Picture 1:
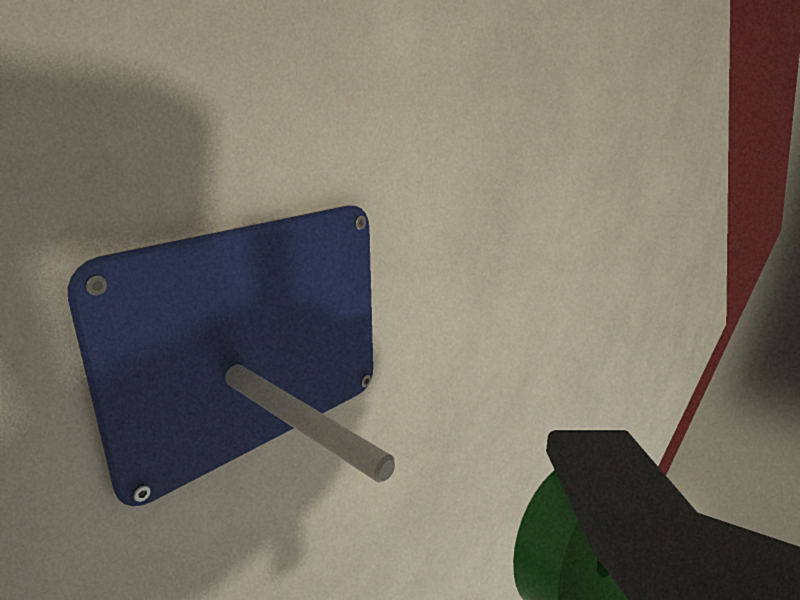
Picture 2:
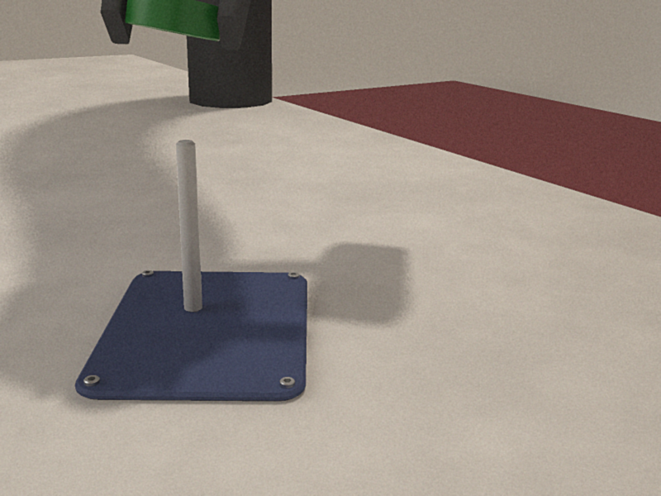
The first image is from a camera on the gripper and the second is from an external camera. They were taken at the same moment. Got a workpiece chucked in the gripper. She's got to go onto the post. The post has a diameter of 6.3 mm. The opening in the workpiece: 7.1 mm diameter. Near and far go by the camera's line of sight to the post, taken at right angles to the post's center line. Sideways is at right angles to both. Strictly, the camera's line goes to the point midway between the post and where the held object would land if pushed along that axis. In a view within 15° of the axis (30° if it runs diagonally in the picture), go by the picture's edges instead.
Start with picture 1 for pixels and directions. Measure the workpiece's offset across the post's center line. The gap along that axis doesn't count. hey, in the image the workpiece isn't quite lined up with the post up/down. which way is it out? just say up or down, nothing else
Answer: up
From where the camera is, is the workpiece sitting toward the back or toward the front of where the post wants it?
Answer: back
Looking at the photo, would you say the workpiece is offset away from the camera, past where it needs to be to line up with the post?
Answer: Yes
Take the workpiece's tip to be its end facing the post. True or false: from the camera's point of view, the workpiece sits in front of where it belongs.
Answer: False
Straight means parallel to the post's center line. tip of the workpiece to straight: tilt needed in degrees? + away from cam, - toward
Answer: -12.4°
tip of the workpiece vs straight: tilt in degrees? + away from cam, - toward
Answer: +12.4°
